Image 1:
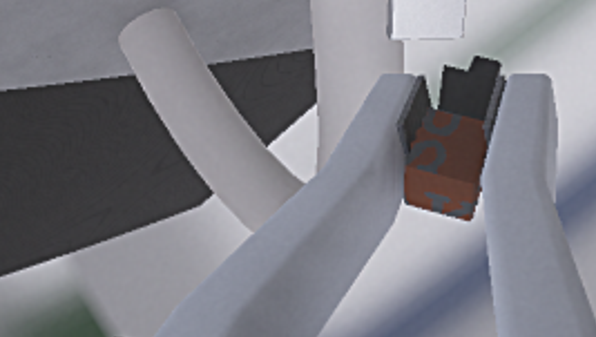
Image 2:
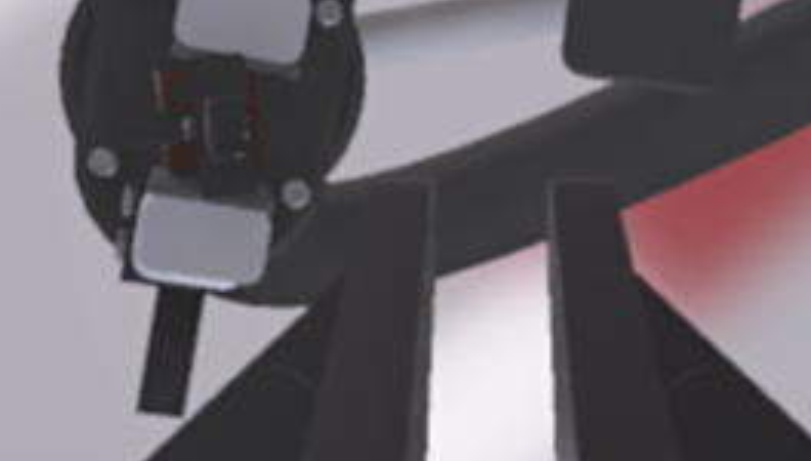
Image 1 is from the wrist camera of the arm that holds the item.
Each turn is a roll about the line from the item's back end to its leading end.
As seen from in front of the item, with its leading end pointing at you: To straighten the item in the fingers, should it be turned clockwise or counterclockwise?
Clockwise

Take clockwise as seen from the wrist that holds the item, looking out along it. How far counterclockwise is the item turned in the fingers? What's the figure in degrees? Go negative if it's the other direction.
-15
